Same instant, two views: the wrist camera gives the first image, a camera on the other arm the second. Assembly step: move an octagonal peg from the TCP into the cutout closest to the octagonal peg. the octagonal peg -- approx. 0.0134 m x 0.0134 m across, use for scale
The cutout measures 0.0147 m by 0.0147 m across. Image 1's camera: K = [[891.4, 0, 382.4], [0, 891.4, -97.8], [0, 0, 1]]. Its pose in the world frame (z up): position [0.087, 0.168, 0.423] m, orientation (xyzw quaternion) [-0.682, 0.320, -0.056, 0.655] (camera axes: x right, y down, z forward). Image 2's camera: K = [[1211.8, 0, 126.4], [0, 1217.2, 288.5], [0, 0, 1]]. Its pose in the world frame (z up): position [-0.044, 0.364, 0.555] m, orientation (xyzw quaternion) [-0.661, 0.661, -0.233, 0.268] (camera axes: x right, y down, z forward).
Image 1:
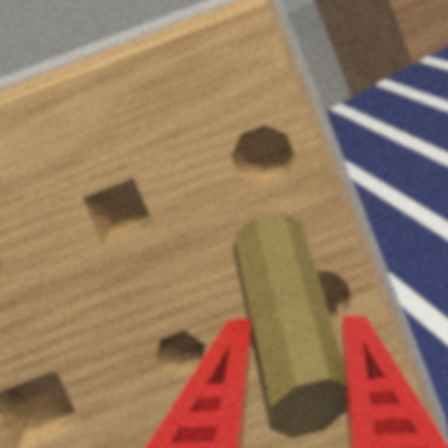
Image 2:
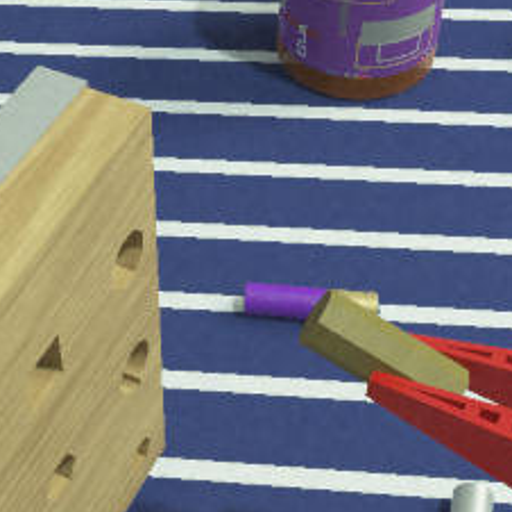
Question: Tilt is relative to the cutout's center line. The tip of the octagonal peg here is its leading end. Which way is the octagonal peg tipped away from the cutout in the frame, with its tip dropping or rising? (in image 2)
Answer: rising
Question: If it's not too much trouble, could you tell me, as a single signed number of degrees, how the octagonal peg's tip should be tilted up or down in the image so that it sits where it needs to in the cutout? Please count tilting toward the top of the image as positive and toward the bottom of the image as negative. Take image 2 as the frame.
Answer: -11°
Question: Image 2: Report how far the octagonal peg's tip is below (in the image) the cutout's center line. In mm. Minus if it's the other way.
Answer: -2.8
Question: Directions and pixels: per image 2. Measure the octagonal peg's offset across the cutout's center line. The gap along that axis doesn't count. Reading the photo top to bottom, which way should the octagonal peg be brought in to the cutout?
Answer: Toward the bottom
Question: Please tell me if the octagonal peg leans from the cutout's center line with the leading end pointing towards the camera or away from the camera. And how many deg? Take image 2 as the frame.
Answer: Towards, 22°
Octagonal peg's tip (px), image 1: (268, 238)
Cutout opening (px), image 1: (263, 155)
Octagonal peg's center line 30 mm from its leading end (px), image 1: (302, 375)
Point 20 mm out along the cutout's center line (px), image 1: (259, 190)
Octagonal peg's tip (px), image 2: (315, 315)
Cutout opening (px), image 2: (128, 259)
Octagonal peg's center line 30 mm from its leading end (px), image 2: (428, 383)
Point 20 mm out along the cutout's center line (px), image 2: (204, 288)
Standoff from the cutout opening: 46.1 mm
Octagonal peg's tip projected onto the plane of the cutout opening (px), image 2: (134, 249)
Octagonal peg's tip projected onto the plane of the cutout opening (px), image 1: (275, 149)
